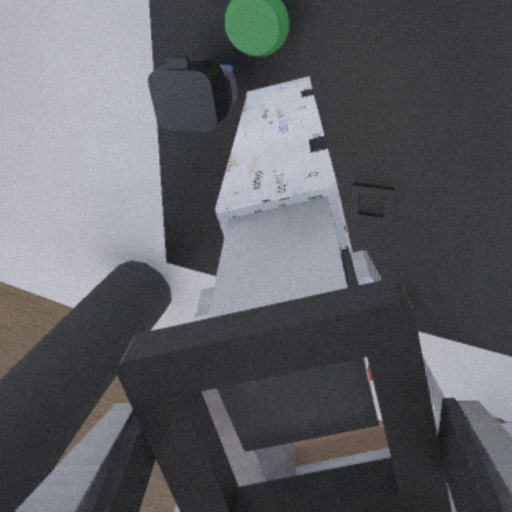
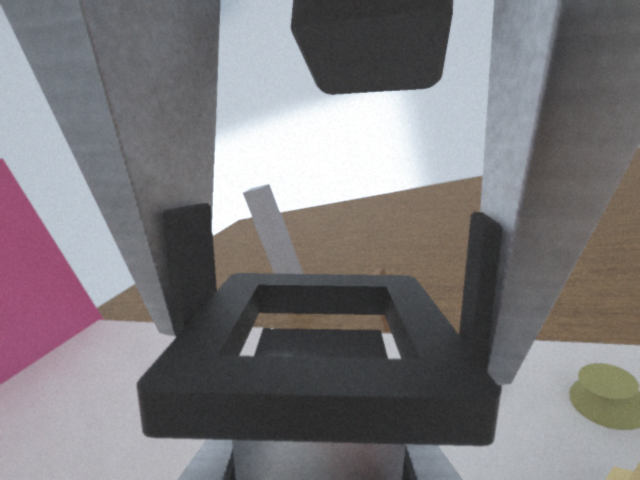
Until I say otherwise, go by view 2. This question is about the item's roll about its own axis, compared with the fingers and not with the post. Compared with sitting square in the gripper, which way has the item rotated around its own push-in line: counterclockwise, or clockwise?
It has rotated counterclockwise, by 13 degrees.

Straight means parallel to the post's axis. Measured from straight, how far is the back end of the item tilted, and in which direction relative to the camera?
5°, away from the camera

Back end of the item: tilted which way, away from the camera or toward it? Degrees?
Away from the camera, 5°

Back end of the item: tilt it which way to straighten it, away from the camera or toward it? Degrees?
Toward the camera, 5°
